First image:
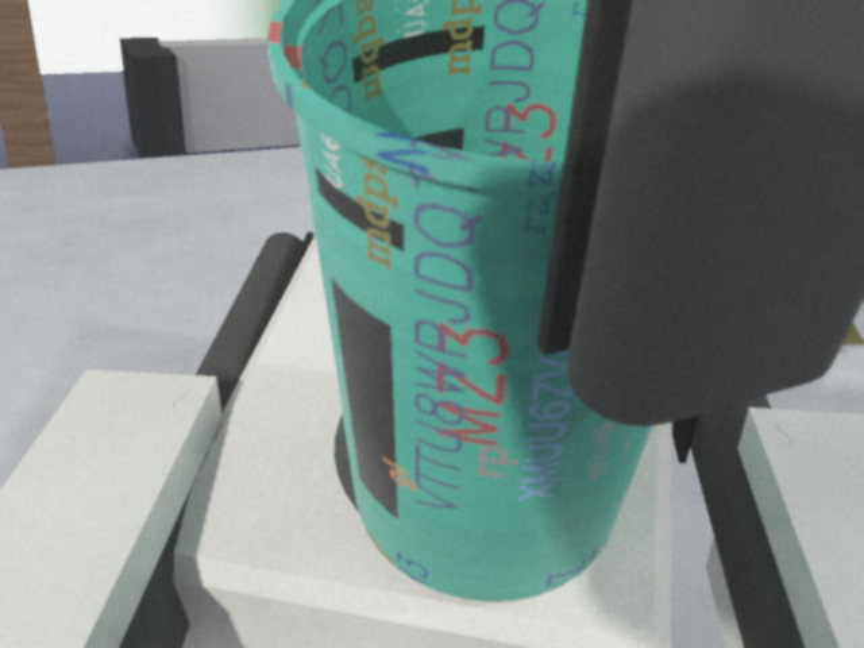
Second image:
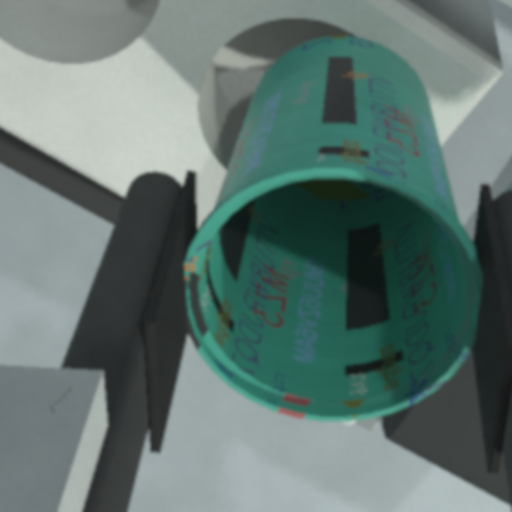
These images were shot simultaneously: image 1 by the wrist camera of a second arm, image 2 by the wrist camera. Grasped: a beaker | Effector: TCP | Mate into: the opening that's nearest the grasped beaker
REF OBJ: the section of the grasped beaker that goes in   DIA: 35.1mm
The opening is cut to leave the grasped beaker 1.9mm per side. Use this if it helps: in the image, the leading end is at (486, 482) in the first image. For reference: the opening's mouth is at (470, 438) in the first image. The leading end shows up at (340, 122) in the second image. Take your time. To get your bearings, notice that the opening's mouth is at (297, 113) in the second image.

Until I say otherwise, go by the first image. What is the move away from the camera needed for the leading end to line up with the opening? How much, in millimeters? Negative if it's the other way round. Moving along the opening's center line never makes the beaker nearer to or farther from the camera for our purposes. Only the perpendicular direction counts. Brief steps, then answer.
The first image: leading end at (486, 482), opening at (470, 438)
The second image: leading end at (340, 122), opening at (297, 113)
Let g be the gap along the axis, d the offset away from the first image's camera, and s the offset to the right in the first image
s ≈ 2.3 mm
In the first image it looks -5.7 mm out along the axis: 0.64 g + 0.77 d - 0.01 s = -5.7
In the second image it looks 8.5 mm across the axis (right is positive): -0.96 d + 0.29 s = 8.5
Solving: g = 0.9 mm, d = -8.2 mm
=> +8.2
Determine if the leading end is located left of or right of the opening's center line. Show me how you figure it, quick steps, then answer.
Leading end at (486, 482), opening at (470, 438)
Gap along the axis ≈ 0.9 mm
Pushed straight in, it lands at (485, 486)
Its miss has a component of 16.3 px right
Scale that way ≈ 7.21 px/mm
Offset = 16.3 / 7.21 = 2.3 mm
=> Right
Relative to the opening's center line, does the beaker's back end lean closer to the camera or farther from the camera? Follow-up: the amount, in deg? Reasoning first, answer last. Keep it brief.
If it were straight, the beaker would be seen about 37° from end-on
It's seen about 37° from end-on
Its back end leans 37 - 37 = 0°
=> 0°
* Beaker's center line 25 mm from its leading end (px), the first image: (500, 348)
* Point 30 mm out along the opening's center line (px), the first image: (472, 276)
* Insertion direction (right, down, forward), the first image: [0.02, 0.74, 0.67]
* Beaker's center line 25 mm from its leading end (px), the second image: (337, 183)
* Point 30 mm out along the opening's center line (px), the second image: (285, 192)
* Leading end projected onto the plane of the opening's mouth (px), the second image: (340, 120)
